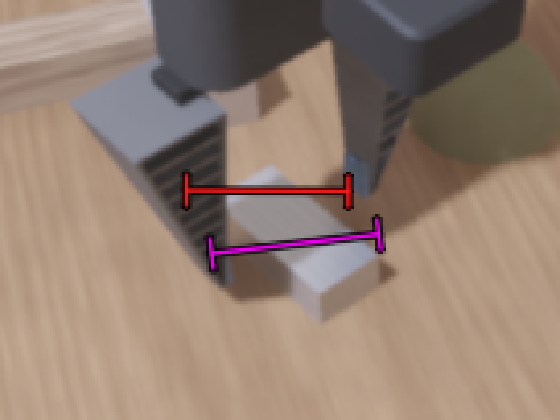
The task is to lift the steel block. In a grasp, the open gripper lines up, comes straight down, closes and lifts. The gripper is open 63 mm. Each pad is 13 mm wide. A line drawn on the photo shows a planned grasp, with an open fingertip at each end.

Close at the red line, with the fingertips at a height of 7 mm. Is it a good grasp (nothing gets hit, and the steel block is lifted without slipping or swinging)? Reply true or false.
false
